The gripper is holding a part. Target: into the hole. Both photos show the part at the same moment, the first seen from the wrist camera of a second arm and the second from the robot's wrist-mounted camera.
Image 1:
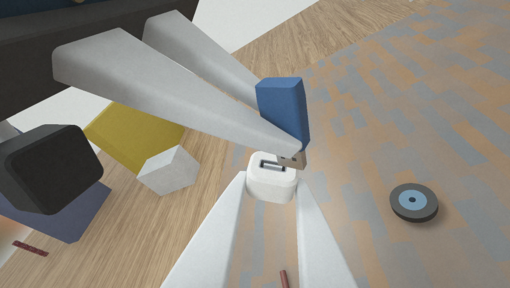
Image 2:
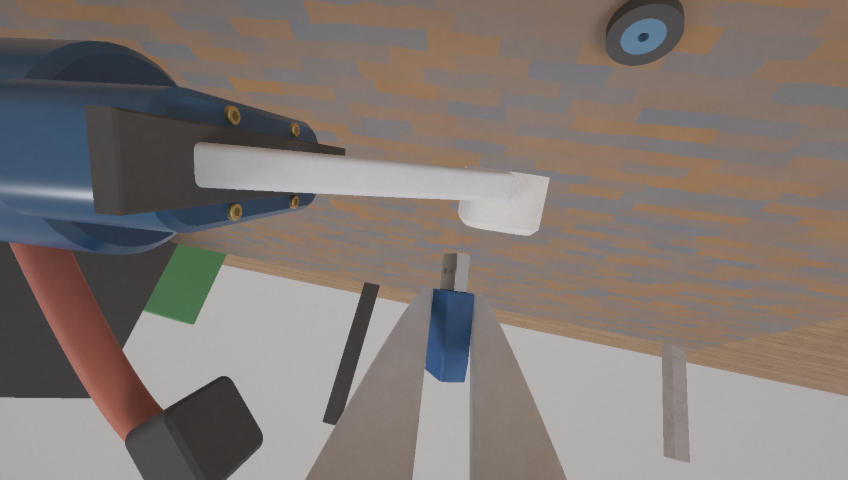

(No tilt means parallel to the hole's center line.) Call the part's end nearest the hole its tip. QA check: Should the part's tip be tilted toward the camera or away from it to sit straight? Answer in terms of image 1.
The tip should be tilted 2° away from the camera.

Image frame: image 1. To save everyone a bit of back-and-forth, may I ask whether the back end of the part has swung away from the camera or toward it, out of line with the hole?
Away

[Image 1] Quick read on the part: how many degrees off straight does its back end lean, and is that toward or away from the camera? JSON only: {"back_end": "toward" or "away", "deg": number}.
{"back_end": "away", "deg": 2}

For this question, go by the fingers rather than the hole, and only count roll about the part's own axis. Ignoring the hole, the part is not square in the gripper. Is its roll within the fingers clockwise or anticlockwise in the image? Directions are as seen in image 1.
Clockwise

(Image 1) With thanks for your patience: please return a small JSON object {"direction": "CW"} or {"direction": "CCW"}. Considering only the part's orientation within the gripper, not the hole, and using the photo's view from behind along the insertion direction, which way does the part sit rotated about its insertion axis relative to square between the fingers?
{"direction": "CW"}

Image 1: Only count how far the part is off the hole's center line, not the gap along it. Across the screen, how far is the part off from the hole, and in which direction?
8.8 mm to the right

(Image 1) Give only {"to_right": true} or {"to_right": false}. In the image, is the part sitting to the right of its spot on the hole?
{"to_right": true}

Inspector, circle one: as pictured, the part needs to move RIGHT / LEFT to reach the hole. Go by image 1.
Left

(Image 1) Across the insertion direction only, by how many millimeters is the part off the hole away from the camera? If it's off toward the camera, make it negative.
-8.4 mm

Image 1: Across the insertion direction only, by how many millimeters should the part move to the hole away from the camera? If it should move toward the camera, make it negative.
+8.4 mm

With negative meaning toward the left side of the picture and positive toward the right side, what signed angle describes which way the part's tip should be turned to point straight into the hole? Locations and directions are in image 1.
-17°

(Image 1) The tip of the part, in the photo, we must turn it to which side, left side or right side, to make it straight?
left

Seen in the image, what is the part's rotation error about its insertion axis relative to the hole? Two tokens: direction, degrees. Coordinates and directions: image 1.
clockwise 20

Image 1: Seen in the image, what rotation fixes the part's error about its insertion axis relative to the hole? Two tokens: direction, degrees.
anticlockwise 20

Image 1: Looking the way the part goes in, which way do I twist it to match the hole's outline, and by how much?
Counterclockwise, 20°
